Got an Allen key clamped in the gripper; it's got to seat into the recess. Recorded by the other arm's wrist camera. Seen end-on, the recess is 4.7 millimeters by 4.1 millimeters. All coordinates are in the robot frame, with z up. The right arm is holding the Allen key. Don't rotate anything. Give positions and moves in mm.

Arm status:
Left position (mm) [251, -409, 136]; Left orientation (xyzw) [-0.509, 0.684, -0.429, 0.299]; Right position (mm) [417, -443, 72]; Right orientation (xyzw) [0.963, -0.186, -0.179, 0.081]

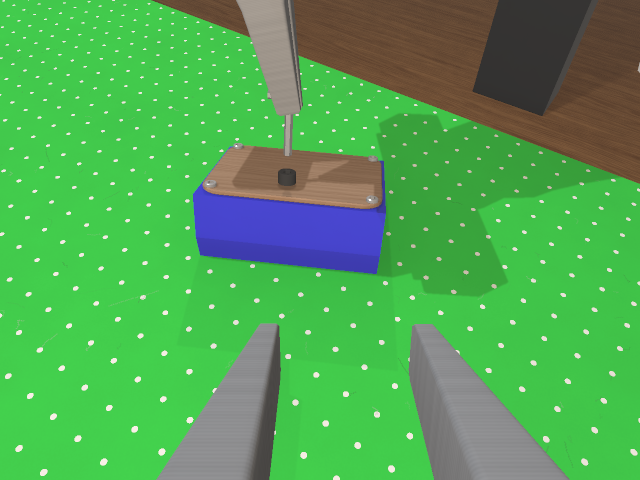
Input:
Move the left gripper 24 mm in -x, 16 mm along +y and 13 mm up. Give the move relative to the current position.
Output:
[-24, 16, 13]
